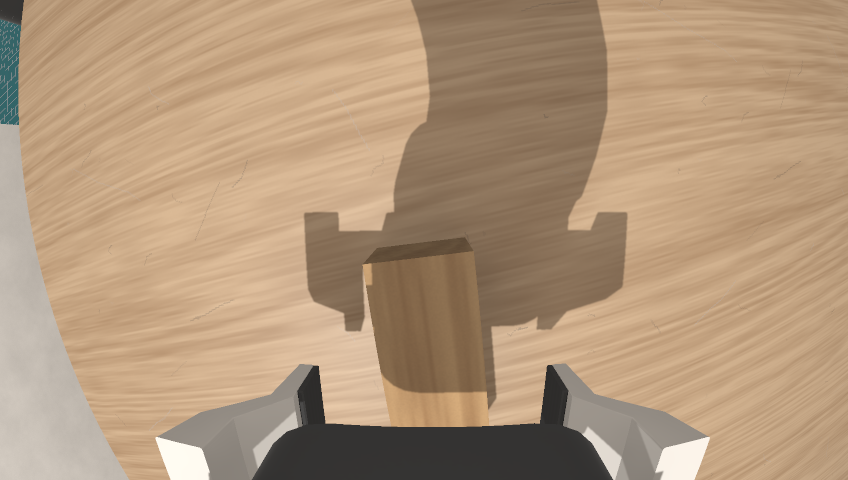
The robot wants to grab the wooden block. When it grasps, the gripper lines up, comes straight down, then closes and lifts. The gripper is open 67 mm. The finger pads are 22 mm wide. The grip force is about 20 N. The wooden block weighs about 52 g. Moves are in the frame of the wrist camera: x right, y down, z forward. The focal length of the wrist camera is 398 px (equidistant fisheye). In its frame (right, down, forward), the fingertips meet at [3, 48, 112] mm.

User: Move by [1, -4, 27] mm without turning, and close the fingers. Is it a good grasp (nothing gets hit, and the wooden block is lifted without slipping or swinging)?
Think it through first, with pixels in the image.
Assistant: Open fingertips: [343, 358] and [526, 358]
Their height above the table: 17 mm
Way in: clear.
The fingers overlap it by 15 mm from their tips.
Width at the pads: 35 mm
Once gripped, the pads press on it head-on.
Weight: about 52 g
Center of mass: [433, 357], 1 mm horizontally from the middle of where it's gripped
The pads can hold that.
Answer: Yes

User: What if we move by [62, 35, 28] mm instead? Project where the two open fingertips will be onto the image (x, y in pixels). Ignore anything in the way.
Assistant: [502, 450] and [650, 431]
